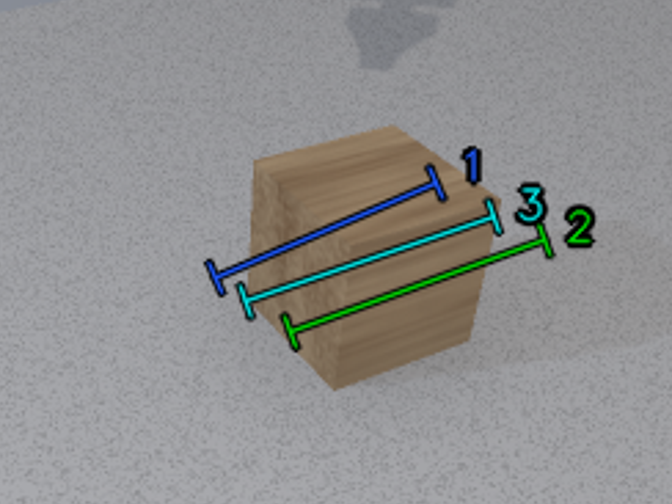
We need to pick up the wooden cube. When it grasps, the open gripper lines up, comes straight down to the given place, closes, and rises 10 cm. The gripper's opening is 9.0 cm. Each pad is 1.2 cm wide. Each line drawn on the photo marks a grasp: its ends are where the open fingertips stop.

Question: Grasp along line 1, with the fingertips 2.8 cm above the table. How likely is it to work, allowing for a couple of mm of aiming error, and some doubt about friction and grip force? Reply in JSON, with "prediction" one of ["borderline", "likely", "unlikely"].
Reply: {"prediction": "likely"}
